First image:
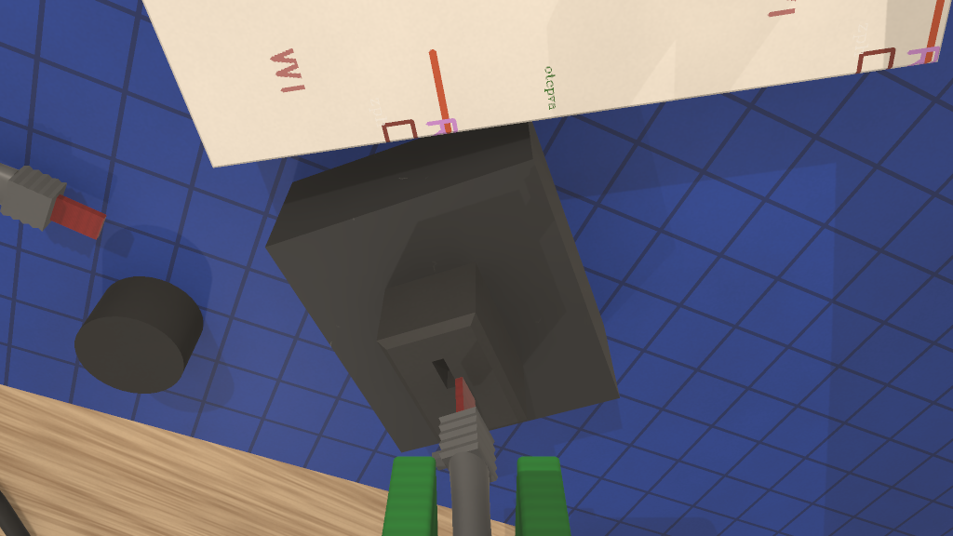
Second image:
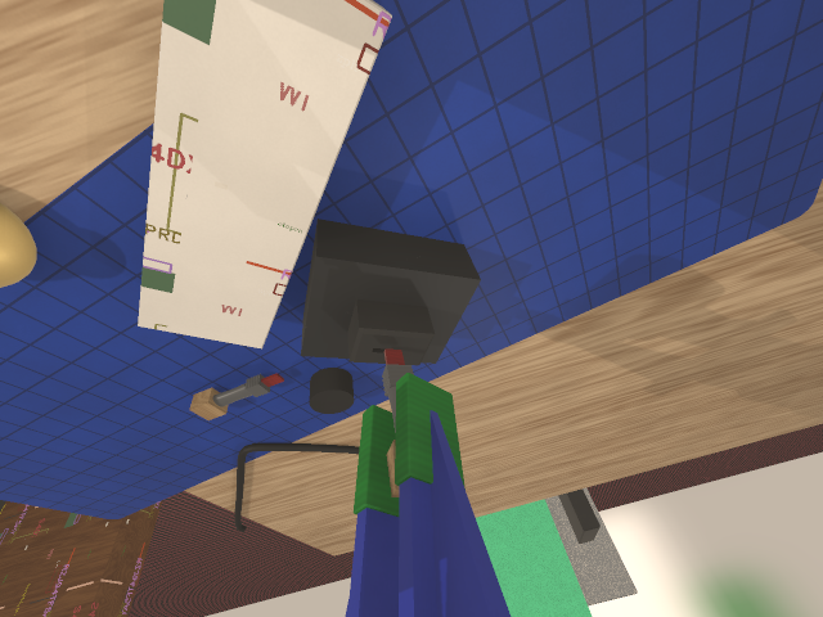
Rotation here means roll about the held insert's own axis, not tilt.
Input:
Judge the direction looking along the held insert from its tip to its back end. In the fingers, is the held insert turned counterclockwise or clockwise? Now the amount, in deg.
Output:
Clockwise, 21 degrees
